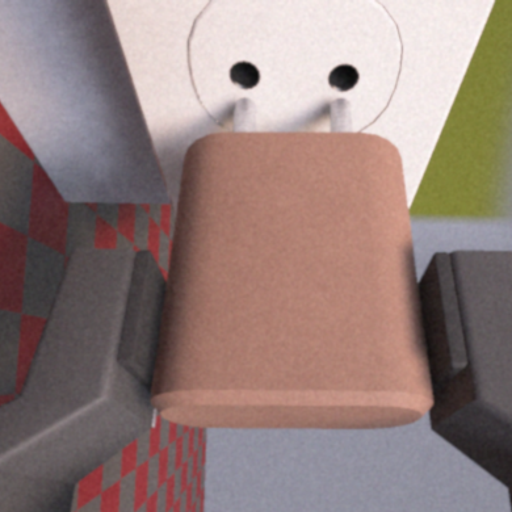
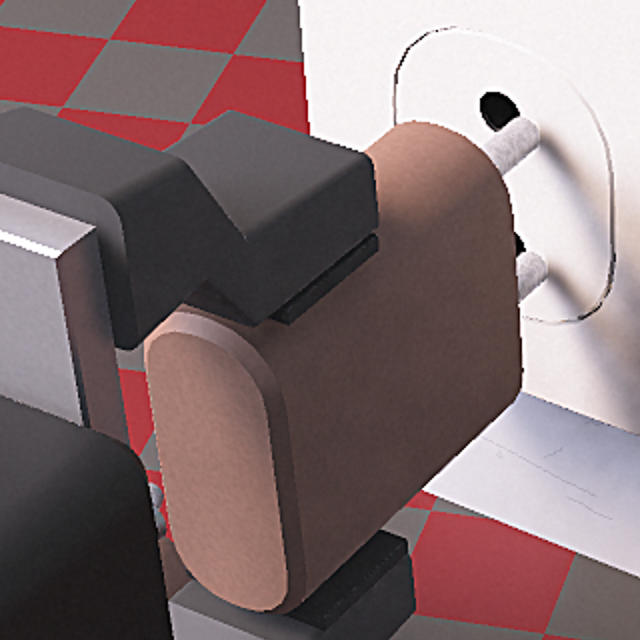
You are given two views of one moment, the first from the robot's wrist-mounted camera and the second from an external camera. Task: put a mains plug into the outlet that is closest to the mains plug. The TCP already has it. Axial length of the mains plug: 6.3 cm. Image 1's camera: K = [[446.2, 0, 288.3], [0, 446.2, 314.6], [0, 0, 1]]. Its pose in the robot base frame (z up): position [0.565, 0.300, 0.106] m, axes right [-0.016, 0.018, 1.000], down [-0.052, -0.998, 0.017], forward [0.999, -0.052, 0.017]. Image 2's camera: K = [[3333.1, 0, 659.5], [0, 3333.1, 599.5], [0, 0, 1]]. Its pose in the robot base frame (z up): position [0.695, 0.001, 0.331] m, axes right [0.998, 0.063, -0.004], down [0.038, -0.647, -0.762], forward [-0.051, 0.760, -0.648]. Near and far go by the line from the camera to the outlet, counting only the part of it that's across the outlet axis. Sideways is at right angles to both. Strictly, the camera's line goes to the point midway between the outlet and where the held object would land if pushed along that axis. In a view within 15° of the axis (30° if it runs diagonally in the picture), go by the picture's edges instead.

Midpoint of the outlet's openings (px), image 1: x=294, y=77
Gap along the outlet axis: 1 mm
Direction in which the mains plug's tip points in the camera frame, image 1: [0.01, -0.91, 0.42]
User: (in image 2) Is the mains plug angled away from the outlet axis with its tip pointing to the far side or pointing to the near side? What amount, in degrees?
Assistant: Far side, 1 degree
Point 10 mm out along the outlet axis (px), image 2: x=456, y=219
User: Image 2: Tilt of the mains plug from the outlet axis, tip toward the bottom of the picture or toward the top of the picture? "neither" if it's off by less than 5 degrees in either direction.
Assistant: neither
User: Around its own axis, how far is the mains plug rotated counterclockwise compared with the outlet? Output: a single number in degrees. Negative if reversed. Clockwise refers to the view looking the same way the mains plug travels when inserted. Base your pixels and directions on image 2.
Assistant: 2
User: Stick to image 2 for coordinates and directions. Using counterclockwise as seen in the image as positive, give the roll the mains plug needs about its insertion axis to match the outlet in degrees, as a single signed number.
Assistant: -2
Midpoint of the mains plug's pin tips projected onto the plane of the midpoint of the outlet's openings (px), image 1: x=293, y=100
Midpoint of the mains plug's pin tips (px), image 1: x=293, y=105
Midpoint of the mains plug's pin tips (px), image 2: x=531, y=199
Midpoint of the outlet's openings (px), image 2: x=503, y=180
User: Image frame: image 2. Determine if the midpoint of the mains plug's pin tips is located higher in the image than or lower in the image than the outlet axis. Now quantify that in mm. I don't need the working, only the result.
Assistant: Lower, 4 mm
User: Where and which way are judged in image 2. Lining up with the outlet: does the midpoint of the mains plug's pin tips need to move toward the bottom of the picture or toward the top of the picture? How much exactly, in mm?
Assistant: Up, 4 mm
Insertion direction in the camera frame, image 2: [0.53, -0.55, 0.64]
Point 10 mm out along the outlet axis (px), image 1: x=294, y=113
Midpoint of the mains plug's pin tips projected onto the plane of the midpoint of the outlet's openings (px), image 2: x=538, y=193
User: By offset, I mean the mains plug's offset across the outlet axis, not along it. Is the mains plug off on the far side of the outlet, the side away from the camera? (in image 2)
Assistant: No
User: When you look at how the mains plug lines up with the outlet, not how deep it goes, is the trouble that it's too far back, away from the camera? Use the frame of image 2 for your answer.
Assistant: No
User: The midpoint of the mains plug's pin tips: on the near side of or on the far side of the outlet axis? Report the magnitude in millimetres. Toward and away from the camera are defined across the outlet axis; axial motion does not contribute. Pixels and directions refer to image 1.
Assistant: Far side, 5 mm
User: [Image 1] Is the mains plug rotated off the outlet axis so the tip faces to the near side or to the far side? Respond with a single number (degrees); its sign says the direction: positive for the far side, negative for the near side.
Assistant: -1
